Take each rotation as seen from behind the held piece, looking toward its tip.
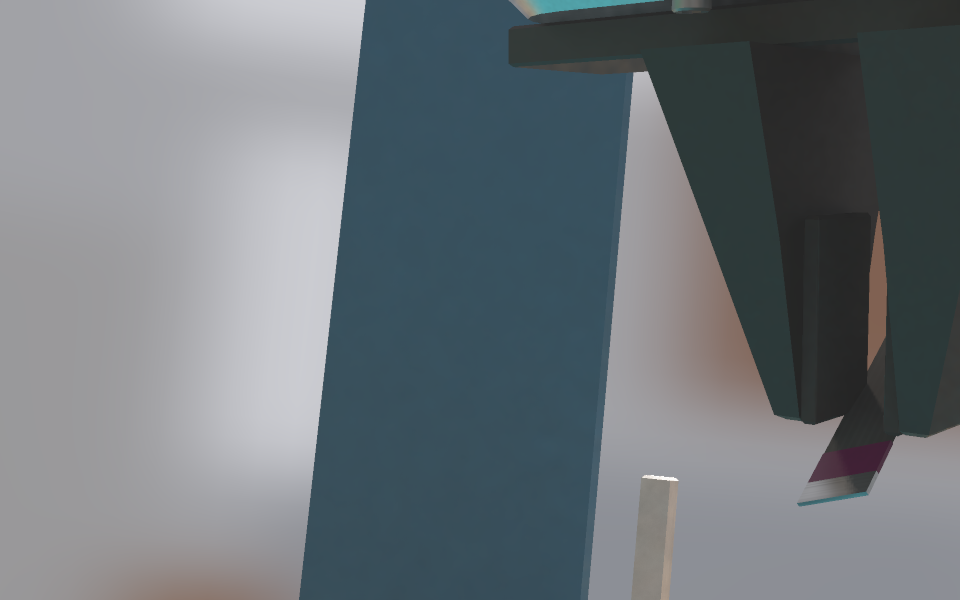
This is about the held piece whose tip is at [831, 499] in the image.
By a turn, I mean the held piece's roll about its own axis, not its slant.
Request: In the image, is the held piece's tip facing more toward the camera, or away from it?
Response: toward
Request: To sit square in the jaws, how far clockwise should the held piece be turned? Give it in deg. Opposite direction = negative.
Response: -18
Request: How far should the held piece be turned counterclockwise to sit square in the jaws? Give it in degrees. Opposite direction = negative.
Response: 18
